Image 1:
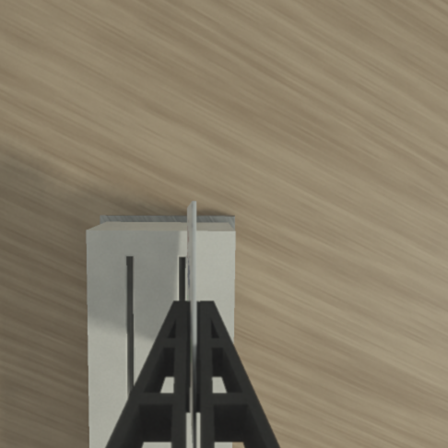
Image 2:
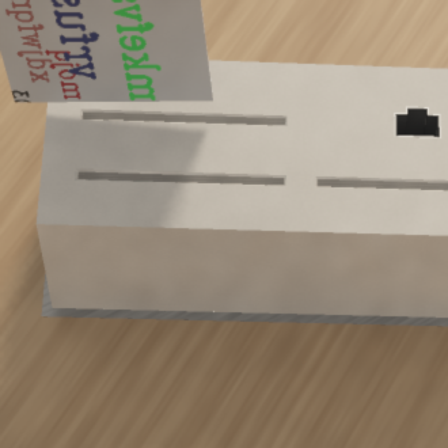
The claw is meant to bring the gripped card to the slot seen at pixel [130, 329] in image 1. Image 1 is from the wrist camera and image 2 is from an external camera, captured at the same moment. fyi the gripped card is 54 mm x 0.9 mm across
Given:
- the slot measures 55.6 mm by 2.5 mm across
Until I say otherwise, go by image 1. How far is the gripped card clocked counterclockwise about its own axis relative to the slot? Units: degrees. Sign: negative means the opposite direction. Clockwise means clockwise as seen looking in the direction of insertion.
0.4
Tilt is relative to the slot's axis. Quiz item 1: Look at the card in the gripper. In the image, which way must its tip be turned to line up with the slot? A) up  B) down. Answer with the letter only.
A
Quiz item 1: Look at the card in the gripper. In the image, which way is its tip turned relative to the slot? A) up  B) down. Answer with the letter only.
B
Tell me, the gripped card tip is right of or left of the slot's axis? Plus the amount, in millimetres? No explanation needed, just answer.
22.1 mm right
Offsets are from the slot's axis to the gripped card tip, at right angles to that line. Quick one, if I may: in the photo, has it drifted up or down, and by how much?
Up, 18.9 mm
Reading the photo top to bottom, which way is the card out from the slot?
Toward the top
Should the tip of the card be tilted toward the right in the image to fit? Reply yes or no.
yes
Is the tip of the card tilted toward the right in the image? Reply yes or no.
no
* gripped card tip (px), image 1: (188, 281)
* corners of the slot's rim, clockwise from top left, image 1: (126, 256), (132, 256), (133, 400), (127, 400)
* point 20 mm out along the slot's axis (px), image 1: (123, 344)
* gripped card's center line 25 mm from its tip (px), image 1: (189, 290)
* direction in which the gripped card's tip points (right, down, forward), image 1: [-0.03, -0.06, 1.00]
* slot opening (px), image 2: (181, 177)
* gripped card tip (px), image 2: (114, 100)
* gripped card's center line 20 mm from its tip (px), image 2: (105, 55)
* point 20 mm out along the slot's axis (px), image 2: (178, 135)
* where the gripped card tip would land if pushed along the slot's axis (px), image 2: (115, 108)
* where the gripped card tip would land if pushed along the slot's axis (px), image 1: (188, 280)
